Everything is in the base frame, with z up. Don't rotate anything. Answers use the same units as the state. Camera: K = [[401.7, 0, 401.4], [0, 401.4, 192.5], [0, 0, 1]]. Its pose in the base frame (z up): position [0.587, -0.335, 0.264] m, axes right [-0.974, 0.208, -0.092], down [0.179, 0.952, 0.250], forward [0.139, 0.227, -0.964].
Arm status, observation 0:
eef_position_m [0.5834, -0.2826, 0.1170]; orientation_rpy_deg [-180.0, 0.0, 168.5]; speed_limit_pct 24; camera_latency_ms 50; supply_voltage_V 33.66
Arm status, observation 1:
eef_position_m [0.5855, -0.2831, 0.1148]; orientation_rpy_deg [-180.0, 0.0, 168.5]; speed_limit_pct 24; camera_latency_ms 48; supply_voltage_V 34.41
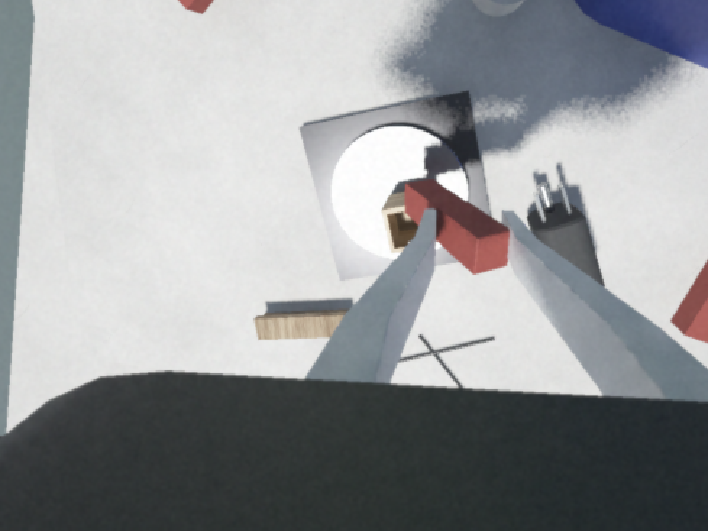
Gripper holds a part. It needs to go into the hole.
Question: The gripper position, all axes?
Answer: [0.5855, -0.2831, 0.1148]

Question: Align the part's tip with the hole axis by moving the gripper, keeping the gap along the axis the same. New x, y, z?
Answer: [0.5939, -0.2668, 0.1148]

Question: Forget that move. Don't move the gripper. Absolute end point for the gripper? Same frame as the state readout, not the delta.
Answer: [0.5855, -0.2831, 0.1148]

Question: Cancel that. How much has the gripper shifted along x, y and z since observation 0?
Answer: [0.0021, -0.0005, -0.0022]
